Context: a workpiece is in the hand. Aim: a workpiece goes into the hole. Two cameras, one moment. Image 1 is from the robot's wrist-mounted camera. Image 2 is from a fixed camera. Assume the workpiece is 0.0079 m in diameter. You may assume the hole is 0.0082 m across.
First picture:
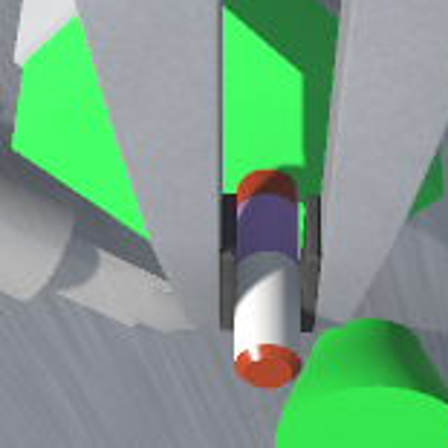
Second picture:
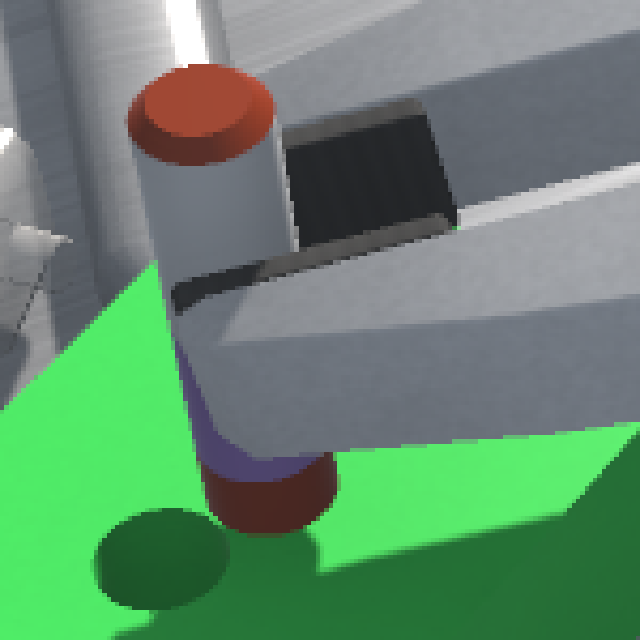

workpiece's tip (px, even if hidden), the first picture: (267, 185)
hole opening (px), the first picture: (275, 214)
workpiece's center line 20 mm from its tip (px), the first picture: (267, 302)
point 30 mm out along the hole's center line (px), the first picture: (274, 395)
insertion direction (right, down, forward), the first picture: [0.00, -0.85, 0.53]
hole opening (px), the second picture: (161, 559)
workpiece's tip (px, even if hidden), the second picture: (274, 499)
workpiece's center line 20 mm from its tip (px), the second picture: (226, 251)
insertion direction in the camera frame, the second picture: [0.04, 0.59, 0.81]
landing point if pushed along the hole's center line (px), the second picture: (279, 521)
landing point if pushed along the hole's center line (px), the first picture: (267, 175)

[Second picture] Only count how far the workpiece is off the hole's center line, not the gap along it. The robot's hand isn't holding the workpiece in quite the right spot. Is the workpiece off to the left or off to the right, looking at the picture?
It's off to the right.

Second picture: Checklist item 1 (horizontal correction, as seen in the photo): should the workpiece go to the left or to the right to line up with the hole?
Left

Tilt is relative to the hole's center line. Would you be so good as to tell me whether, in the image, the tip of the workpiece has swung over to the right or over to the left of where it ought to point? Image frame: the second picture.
It has swung 1.8° over to the left.

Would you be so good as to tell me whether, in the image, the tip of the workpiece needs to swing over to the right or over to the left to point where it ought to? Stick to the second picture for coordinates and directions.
It needs to swing 1.8° over to the right.

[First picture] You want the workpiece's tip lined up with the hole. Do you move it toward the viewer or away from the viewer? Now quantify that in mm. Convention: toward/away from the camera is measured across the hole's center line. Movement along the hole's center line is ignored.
7.3 mm away

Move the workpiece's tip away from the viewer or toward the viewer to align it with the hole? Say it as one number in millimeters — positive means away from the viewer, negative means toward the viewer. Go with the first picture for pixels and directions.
7.3

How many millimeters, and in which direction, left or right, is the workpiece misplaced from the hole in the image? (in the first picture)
1.0 mm, left

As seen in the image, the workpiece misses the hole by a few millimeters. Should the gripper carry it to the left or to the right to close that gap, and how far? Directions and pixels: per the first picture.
To the right, 1.0 mm
